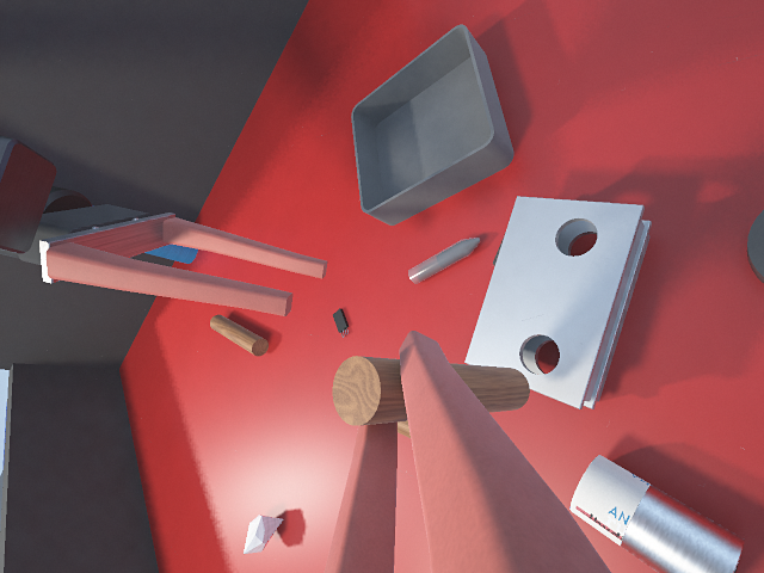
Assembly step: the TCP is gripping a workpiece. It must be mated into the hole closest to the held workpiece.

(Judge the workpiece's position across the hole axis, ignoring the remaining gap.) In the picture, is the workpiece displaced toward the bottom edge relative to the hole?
Yes
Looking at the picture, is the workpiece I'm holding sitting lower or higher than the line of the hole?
lower
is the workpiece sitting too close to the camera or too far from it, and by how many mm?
too far from the camera, 2 mm
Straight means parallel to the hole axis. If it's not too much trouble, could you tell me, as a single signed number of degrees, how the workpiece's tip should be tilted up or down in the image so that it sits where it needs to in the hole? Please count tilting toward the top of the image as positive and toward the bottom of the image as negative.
-2°
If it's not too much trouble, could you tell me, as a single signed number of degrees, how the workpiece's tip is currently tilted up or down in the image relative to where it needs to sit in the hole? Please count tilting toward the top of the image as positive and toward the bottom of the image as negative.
+2°
